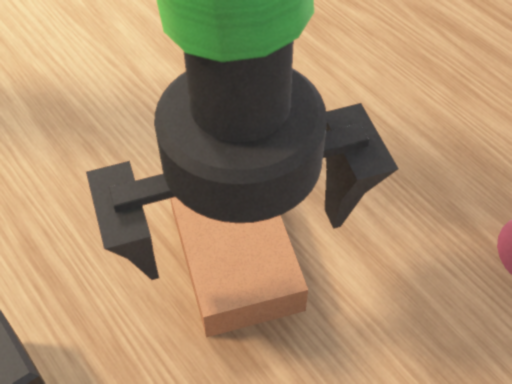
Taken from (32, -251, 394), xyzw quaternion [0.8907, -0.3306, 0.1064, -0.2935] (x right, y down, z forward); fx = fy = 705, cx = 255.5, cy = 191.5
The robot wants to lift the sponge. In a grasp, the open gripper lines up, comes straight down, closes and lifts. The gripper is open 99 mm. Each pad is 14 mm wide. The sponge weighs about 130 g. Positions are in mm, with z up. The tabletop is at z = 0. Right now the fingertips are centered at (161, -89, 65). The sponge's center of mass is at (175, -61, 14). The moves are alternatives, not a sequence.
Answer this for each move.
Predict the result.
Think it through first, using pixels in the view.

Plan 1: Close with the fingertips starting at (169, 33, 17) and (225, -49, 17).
Open fingertips: (140, 160) and (280, 189)
Their height above the table: 17 mm
Way in: clear.
The fingers overlap it by 10 mm from their tips.
They meet a corner or a slope.
That's too steep for friction to hold.
Answer: It slips out as the fingers close.

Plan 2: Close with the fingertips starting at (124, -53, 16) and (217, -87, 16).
Open fingertips: (162, 282) and (311, 233)
Their height above the table: 16 mm
Way in: clear.
The fingers overlap it by 12 mm from their tips.
Width at the pads: 64 mm
Once gripped, the pads press on it about 5° from head-on.
Weight: about 130 g
Center of mass: (235, 247), 9 mm horizontally from the middle of where it's gripped
The pads can hold that.
Answer: It's held firmly, and lifts cleanly.
